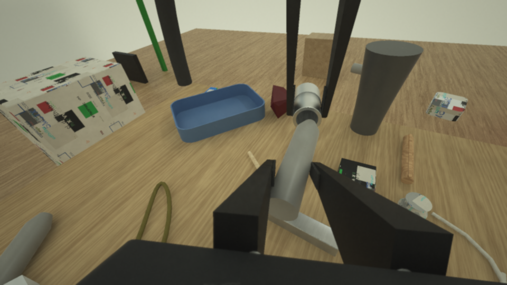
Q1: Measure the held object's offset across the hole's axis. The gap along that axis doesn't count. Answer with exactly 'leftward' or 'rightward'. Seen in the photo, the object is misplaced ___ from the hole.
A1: rightward

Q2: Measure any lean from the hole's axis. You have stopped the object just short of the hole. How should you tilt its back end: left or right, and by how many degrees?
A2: Right, 11°

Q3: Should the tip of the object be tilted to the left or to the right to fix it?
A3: The tip should be tilted to the left.

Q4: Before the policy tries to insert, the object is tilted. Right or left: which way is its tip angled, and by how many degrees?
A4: Right, 11 degrees
